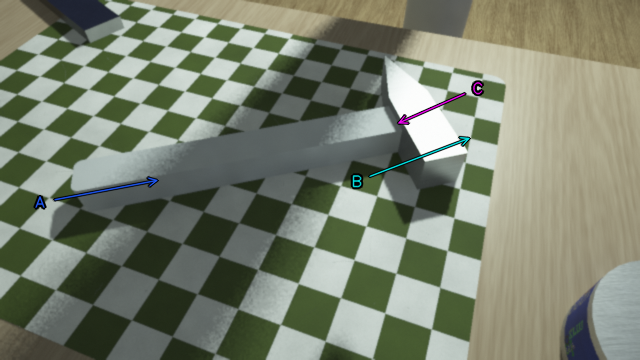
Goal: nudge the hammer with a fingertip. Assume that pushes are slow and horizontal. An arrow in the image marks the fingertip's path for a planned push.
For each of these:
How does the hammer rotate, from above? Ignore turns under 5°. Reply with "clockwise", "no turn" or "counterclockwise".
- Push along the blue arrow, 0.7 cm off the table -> no turn
